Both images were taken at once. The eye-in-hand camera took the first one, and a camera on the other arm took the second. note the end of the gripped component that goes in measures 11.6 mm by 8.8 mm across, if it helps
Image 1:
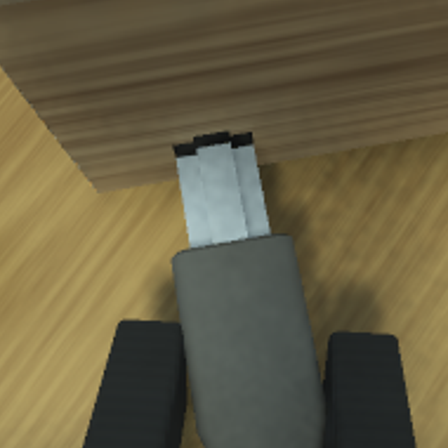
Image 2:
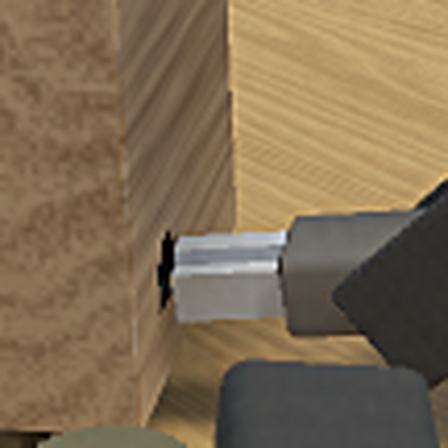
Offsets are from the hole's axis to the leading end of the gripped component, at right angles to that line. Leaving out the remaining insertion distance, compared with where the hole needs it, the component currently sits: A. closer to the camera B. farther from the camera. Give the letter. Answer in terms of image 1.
B
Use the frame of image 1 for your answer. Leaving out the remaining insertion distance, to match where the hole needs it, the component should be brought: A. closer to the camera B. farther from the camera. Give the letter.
A
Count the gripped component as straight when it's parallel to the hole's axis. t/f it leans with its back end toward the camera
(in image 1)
true
